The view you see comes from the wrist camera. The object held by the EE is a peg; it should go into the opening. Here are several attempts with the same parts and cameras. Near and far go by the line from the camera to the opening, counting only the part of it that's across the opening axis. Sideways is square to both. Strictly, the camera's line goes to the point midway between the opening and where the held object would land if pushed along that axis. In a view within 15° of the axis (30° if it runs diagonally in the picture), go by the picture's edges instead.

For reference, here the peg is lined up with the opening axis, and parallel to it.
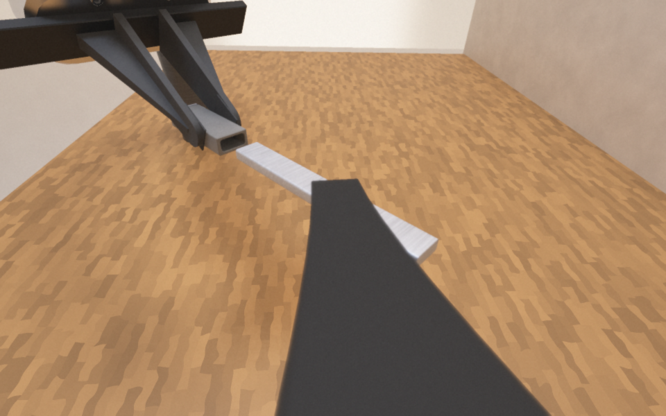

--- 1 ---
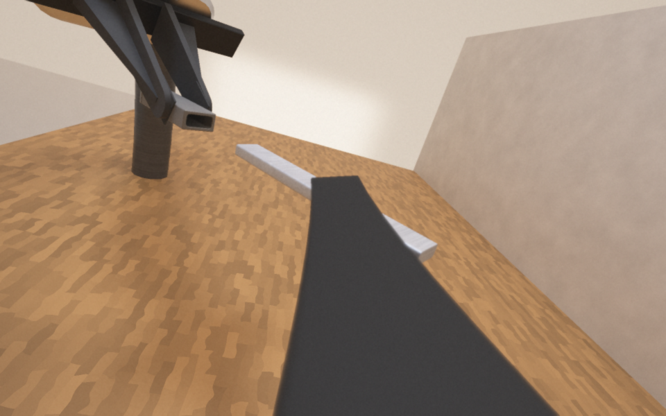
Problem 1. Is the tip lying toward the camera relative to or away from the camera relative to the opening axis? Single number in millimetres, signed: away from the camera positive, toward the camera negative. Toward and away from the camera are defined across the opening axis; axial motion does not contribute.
9.8
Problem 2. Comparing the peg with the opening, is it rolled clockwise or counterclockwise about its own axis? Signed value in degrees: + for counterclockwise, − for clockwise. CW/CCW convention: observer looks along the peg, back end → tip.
3
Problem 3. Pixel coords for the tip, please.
(247, 149)
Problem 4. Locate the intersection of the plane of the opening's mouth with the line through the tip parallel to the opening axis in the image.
(215, 131)
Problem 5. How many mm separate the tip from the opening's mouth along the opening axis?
27.2 mm

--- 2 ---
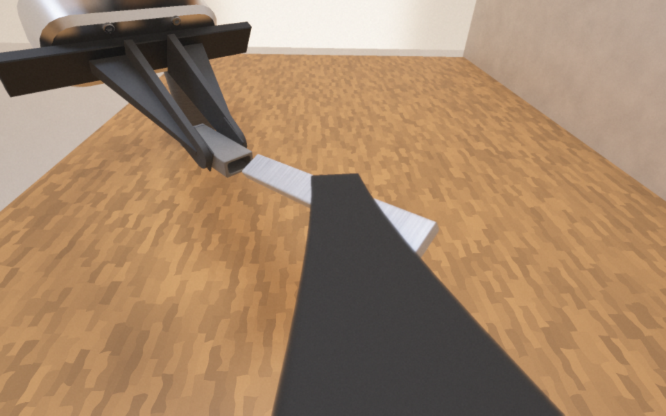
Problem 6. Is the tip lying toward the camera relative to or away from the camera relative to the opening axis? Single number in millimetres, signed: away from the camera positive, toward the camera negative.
-1.8
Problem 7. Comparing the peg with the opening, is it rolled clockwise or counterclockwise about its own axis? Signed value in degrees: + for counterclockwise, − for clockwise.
27
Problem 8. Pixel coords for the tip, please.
(252, 166)
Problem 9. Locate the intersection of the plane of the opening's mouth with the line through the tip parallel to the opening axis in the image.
(240, 158)
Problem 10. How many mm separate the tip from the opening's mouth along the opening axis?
10.6 mm

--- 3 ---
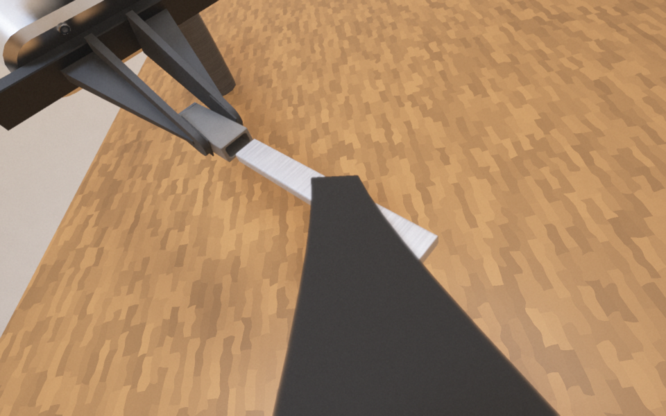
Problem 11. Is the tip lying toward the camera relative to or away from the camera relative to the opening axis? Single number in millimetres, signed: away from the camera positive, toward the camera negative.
0.1
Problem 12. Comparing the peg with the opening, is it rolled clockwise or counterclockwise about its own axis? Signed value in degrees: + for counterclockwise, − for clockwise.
0
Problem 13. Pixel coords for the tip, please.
(247, 150)
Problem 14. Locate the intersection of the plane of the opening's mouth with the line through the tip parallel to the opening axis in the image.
(238, 145)
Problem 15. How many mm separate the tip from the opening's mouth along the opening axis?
7.3 mm

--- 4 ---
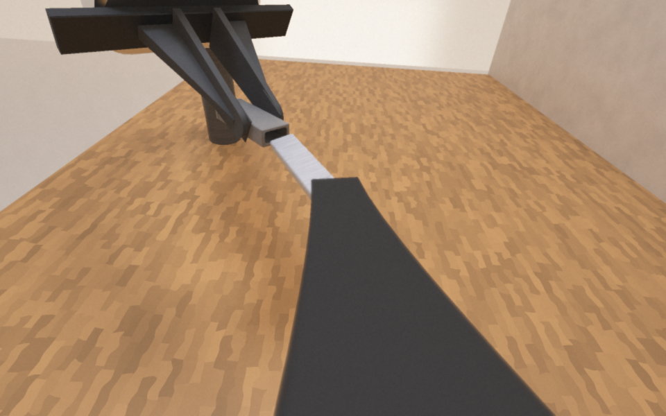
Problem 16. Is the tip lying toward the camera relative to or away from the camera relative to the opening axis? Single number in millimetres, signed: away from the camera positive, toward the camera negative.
0.9
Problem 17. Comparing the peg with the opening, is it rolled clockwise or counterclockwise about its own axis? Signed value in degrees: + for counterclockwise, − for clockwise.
12
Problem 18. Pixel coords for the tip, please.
(282, 141)
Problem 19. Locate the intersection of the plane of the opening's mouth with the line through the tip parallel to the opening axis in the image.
(276, 138)
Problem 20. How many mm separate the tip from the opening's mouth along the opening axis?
5.2 mm

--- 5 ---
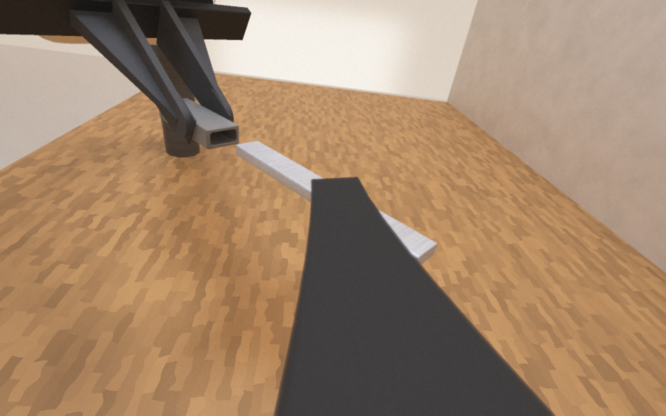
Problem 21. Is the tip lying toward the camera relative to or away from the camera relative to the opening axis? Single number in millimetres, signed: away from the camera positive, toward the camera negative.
7.3
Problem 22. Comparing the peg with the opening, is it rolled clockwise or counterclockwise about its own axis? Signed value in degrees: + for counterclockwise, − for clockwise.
-1
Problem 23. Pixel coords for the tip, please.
(247, 147)
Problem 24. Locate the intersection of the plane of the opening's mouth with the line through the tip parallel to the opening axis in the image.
(237, 141)
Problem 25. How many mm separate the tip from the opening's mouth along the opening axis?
8.7 mm

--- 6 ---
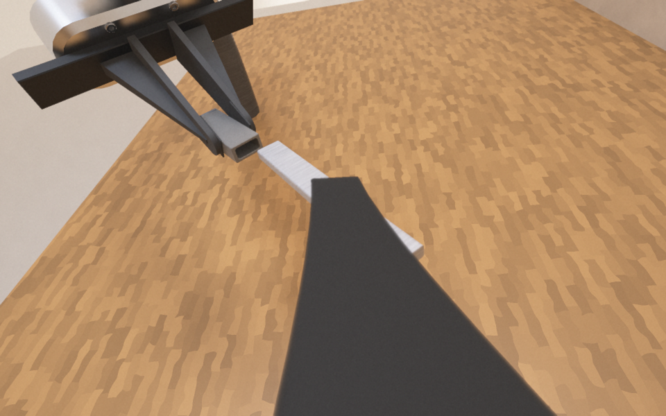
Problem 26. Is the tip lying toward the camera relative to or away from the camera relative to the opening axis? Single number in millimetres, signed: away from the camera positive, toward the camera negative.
2.4
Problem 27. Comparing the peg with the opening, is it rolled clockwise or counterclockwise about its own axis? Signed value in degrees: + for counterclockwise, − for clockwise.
0
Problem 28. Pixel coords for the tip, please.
(269, 150)
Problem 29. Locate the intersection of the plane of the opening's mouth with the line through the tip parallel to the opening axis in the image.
(256, 142)
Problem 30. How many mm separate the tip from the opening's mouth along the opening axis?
11.8 mm

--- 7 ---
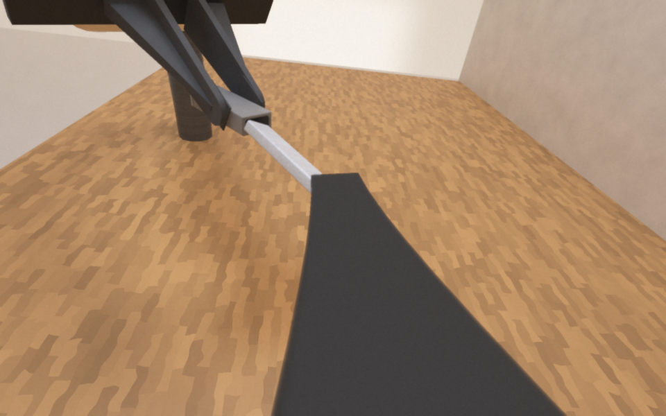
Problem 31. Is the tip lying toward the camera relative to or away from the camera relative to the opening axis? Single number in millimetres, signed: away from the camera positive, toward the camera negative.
-2.6
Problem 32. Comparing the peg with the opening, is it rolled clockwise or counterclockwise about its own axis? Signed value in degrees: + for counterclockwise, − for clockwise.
-24
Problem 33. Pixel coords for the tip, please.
(256, 128)
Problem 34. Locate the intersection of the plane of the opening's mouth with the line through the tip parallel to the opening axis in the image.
(251, 125)
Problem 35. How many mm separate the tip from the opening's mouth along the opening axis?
3.9 mm
